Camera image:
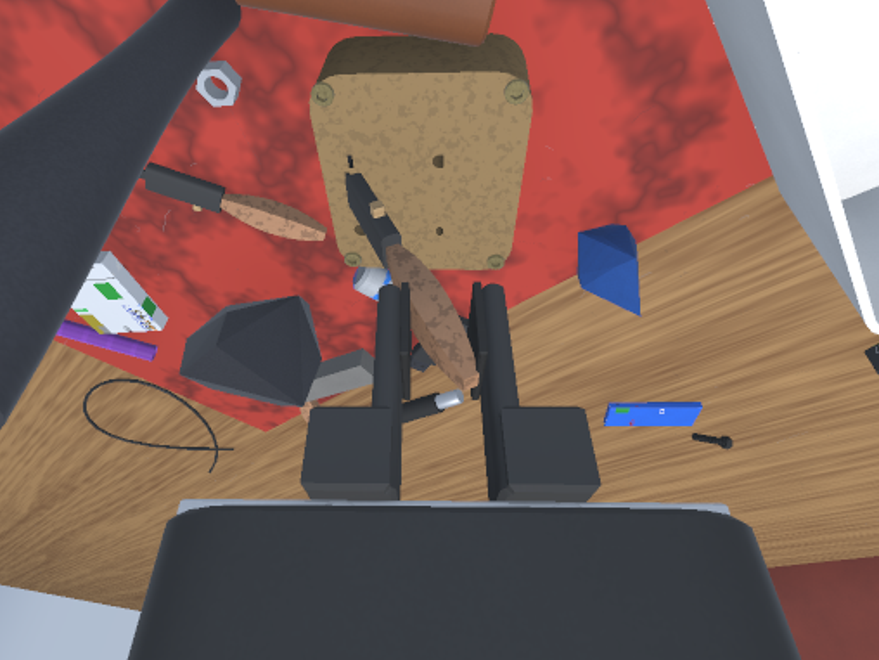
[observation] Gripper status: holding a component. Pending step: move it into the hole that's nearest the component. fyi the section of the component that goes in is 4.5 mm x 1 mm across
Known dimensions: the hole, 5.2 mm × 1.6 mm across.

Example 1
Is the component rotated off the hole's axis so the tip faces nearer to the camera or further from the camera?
further
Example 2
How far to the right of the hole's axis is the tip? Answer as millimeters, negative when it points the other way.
-0.5
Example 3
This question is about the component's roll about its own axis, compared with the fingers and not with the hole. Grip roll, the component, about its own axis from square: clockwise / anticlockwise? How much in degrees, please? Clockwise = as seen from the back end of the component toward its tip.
Can't tell exactly from this view: probably between 5° clockwise and 31° anticlockwise. I'd look again from closer, or from another side.
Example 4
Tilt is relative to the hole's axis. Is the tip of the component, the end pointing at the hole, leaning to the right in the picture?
No
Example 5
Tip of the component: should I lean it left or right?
Right.
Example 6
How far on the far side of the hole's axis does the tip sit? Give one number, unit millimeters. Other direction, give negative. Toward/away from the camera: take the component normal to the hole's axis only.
-1.0
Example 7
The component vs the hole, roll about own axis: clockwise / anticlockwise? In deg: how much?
Hard to tell from this view: probably between 23° clockwise and 13° anticlockwise. I'd look again from closer, or from another side.
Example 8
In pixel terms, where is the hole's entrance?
[350, 161]
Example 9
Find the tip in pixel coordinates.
[345, 174]
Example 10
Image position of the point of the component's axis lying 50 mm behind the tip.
[406, 275]
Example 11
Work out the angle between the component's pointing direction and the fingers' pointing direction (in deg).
24°
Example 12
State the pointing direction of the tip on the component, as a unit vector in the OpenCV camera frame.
[-0.39, -0.69, 0.61]
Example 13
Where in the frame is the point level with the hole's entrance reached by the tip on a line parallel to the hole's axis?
[349, 158]
